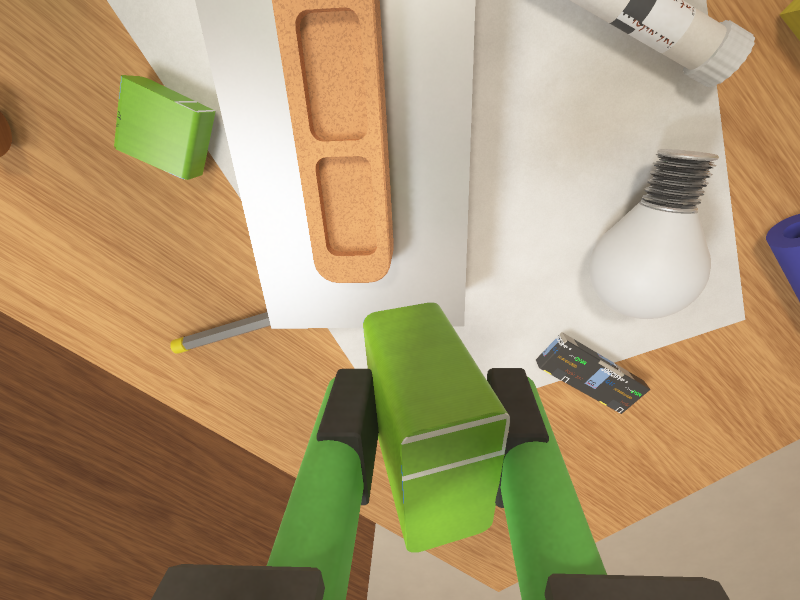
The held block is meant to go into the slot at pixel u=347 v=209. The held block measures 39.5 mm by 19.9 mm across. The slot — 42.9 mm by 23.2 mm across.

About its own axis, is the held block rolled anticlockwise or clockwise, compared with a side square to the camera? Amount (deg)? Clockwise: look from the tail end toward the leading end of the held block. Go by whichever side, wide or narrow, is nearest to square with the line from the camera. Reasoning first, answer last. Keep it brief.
Across its leading end, its midline runs from [368, 375] to [440, 360]
Square to the camera, that would run from [370, 382] to [439, 354]
So it's rolled about 14° clockwise
=> 14° clockwise
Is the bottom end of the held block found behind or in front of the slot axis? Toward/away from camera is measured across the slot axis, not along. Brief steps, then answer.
Leading end at [404, 368], slot at [347, 209]
Gap along the axis ≈ 82.9 mm
Pushed straight in, it lands at [413, 256]
Its miss has a component of 23.2 px away from the viewer
Scale that way ≈ 2.16 px/mm
Offset = 23.2 / 2.16 = 10.7 mm
=> Behind
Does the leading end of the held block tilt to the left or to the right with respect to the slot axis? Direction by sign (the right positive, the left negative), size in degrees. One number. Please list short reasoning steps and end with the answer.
Leading end at [404, 368]
30 mm back along its center line: [442, 463]
If it were straight, that would be at [397, 460]
The difference has a component of 45.4 px to the right
At about 4.82 px/mm, that's 45.4 / 4.82 = 9.4 mm
Its tail end leans asin(9.4 / 30) = 18° that way, so its leading end points to the left
=> -18
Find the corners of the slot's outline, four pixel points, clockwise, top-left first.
[313, 157], [370, 155], [377, 255], [327, 256]
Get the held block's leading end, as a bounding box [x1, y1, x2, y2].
[361, 299, 441, 426]
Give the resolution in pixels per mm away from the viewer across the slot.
2.3
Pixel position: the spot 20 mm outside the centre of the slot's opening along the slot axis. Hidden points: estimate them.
[338, 222]
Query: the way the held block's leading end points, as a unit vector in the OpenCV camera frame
[-0.26, -0.52, 0.81]
